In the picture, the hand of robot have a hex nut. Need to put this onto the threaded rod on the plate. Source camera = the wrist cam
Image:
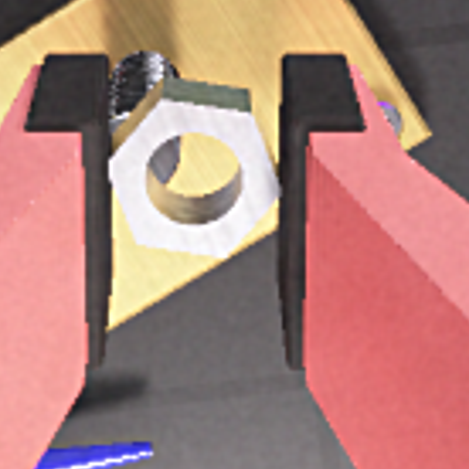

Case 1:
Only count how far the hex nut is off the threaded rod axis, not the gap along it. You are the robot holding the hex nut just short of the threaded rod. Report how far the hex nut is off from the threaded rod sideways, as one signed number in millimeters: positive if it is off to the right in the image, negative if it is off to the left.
+6 mm

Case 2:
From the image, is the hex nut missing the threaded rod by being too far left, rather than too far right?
No

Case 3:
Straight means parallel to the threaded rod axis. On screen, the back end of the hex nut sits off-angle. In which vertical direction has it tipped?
Down

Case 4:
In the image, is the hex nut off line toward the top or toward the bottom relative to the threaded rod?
Toward the top

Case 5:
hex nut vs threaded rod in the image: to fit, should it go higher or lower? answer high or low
low
